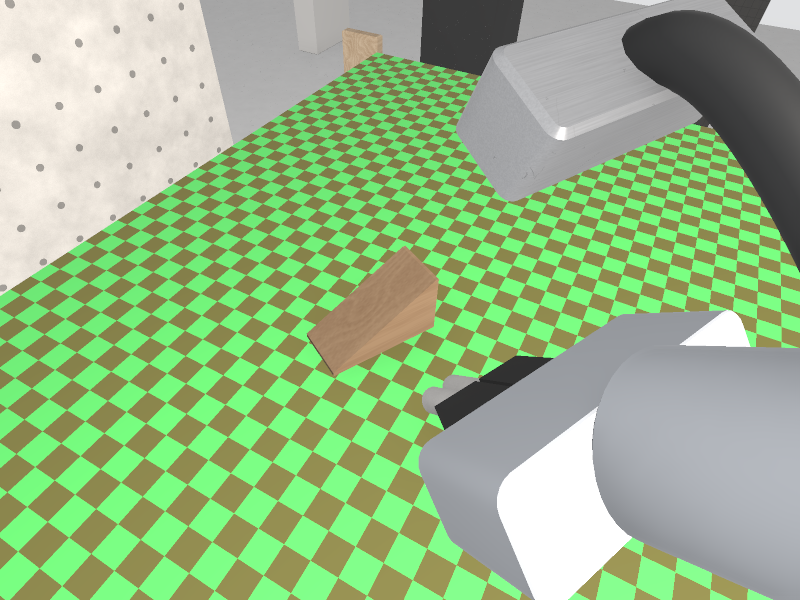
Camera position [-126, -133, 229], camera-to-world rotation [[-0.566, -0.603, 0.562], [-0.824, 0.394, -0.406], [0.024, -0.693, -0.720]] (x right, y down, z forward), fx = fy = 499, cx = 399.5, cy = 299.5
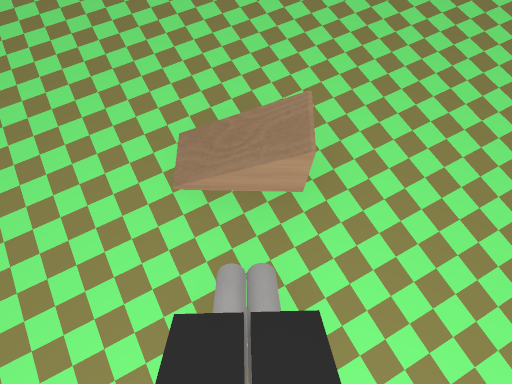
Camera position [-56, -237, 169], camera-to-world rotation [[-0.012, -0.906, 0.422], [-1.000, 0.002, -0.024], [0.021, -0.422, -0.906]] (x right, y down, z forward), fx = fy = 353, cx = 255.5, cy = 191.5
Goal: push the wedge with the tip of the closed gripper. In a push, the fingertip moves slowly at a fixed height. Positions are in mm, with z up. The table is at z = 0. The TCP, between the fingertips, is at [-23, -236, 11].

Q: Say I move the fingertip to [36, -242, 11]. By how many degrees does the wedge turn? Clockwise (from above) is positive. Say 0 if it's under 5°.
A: 0

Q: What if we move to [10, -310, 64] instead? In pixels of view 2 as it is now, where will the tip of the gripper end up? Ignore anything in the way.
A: [453, 147]

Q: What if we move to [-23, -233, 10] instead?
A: [239, 275]

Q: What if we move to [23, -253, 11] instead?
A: [279, 181]

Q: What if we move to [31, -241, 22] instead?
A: [255, 156]

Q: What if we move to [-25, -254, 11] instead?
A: [286, 279]

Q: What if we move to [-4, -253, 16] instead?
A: [283, 229]
